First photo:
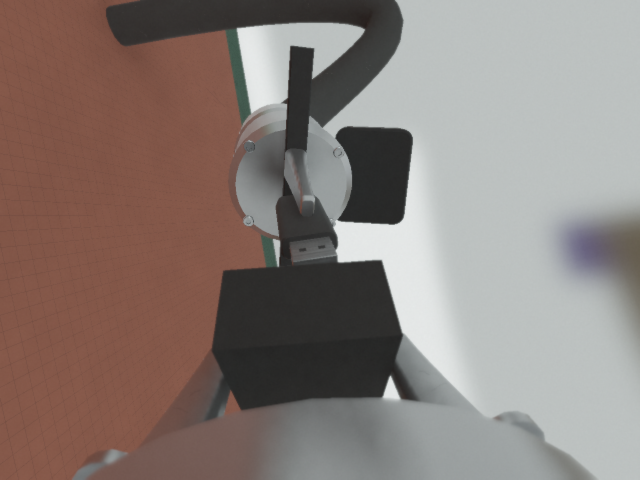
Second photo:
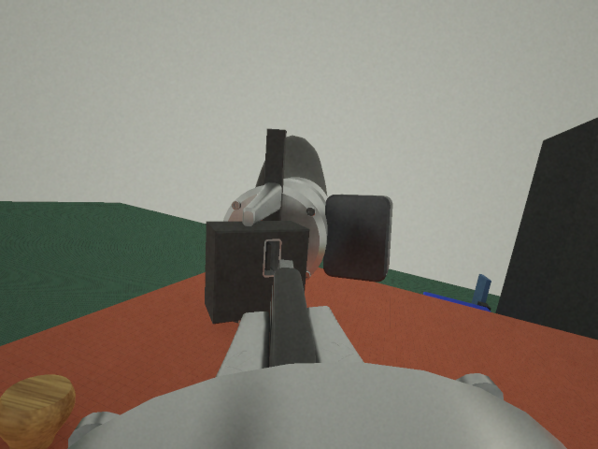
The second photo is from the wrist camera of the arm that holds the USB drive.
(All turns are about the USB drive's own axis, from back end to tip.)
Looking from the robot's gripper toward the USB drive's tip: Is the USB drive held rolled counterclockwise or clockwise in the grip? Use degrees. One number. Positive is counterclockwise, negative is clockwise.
-10

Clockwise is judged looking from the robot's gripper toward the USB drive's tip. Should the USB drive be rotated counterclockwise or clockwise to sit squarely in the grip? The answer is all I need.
Counterclockwise

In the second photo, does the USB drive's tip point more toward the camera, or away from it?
Away
